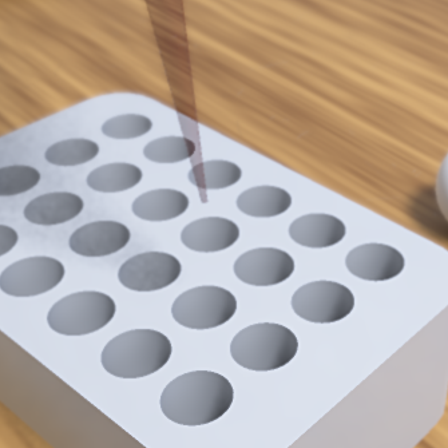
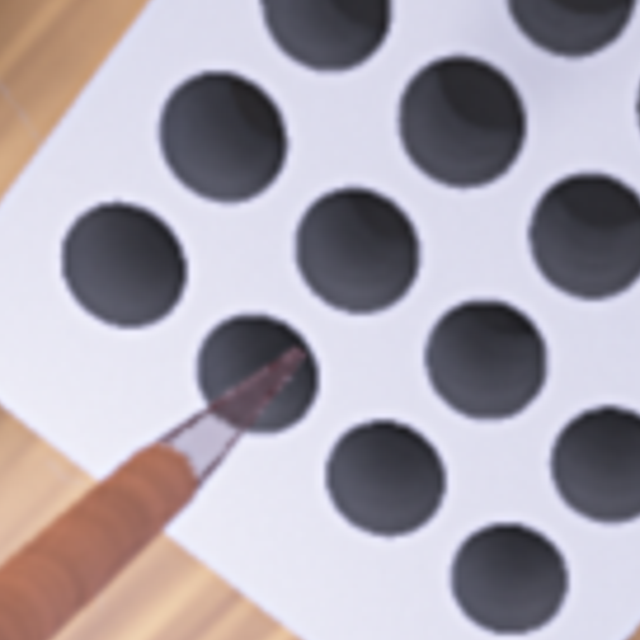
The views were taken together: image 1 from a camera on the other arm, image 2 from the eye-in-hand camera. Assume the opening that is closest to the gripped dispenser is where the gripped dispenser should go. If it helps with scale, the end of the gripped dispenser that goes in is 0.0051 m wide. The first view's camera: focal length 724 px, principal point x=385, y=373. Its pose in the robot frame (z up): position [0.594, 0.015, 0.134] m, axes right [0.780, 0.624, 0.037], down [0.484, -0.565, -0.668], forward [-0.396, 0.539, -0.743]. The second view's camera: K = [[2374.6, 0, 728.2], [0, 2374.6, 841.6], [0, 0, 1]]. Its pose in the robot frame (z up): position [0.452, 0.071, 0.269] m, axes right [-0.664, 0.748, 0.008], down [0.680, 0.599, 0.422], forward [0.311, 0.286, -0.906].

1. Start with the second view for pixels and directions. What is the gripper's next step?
Tilt the gripped dispenser's rear end 6 degrees right, pivoting on its tip. Move the gripped dispenser 3.9 mm up in the image. Then guide it straight in.
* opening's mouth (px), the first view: x=204, y=306
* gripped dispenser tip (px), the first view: x=204, y=201
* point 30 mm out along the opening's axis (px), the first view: x=176, y=167
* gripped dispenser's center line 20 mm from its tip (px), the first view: x=182, y=89
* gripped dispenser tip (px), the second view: x=299, y=354
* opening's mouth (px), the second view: x=357, y=251
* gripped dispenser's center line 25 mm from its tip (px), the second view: x=214, y=431
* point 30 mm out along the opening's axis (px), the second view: x=309, y=322
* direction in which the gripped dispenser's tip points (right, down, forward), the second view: [0.10, -0.42, 0.90]
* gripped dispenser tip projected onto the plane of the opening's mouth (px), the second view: x=339, y=292
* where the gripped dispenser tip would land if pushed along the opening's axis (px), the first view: x=224, y=313
